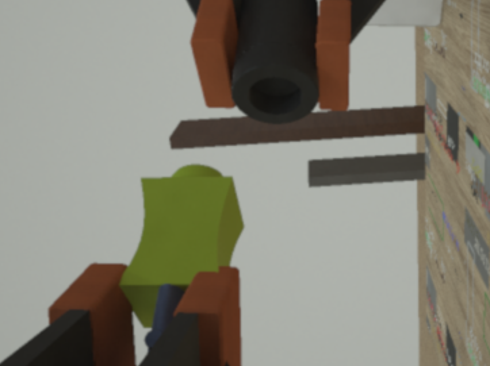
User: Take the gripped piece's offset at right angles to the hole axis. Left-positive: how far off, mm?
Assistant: 17.1 mm
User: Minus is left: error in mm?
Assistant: -17.1 mm
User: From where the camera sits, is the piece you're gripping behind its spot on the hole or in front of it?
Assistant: Behind
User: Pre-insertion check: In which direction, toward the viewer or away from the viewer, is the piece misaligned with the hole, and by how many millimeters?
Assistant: Away from the viewer, 4.5 mm
